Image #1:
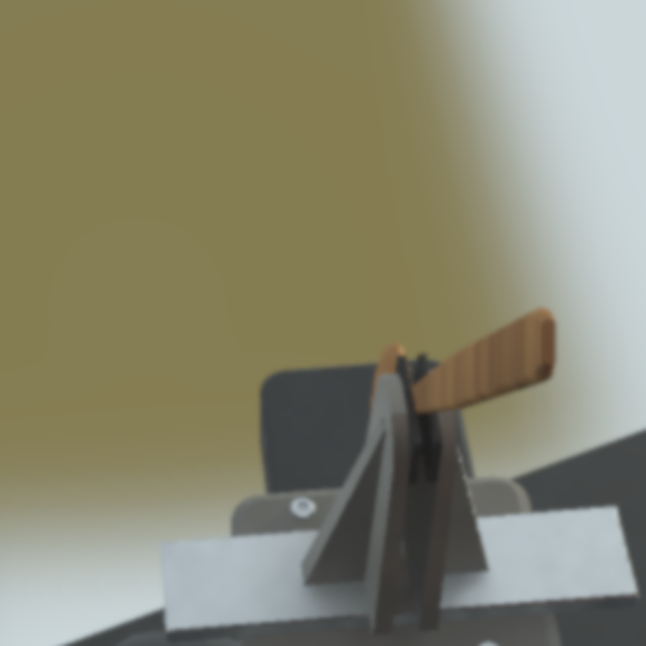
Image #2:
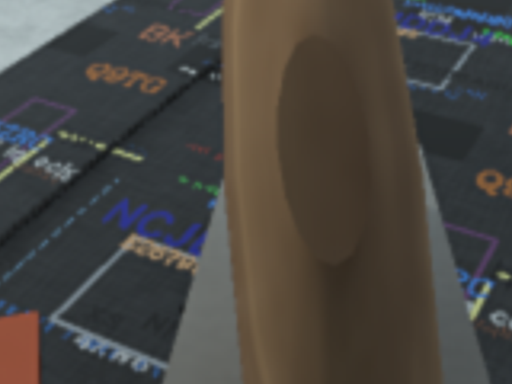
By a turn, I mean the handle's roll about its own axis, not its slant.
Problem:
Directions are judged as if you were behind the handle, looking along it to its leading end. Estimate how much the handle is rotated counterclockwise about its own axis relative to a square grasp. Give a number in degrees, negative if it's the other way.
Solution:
+6.1

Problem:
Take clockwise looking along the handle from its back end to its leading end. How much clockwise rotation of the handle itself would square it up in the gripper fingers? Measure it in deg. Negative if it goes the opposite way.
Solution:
+6.1

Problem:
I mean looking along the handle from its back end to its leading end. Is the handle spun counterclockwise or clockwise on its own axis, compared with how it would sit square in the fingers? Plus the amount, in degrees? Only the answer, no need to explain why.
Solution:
6.1 degrees counterclockwise

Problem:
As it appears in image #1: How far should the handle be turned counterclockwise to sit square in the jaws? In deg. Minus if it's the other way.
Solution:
+6.1
